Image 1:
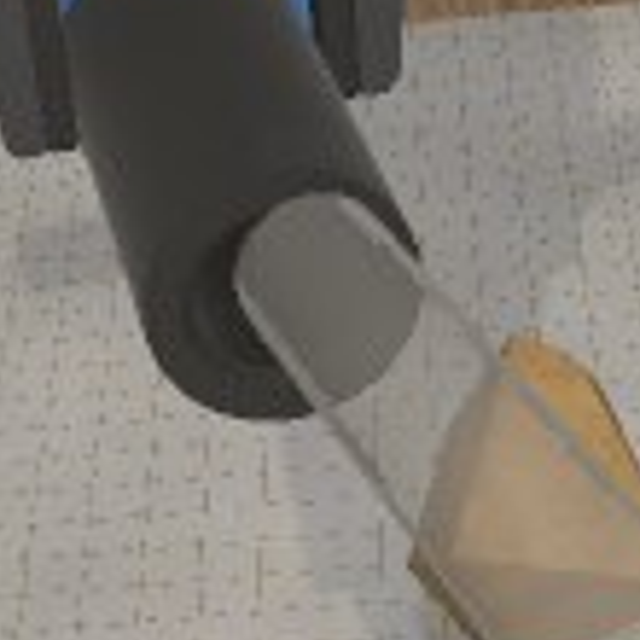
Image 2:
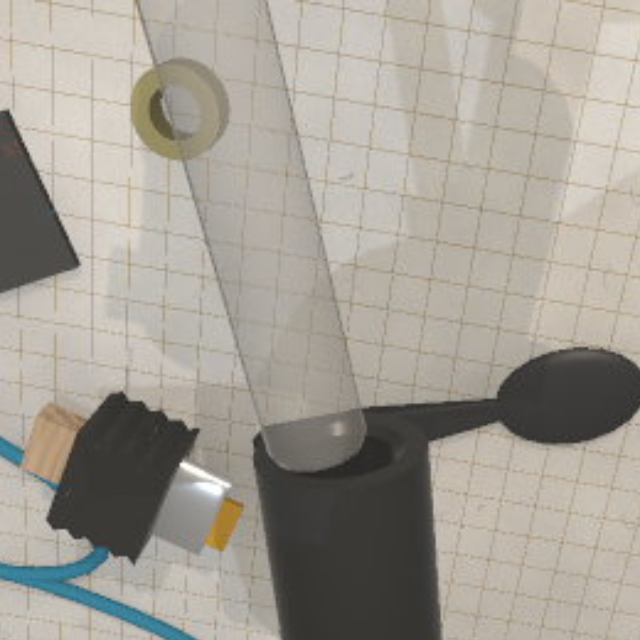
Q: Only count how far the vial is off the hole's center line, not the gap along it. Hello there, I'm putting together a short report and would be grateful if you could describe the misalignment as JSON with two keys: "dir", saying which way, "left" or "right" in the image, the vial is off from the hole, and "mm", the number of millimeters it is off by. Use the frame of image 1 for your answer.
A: {"dir": "right", "mm": 2}
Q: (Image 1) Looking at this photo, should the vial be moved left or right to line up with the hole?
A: It should be moved left.
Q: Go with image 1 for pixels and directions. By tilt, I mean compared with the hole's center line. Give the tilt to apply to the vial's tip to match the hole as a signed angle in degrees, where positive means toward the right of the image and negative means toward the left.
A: +7°
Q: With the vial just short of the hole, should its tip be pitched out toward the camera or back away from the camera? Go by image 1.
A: Out toward the camera
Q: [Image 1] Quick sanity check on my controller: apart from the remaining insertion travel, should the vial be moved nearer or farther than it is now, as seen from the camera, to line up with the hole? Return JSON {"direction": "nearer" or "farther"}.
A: {"direction": "farther"}
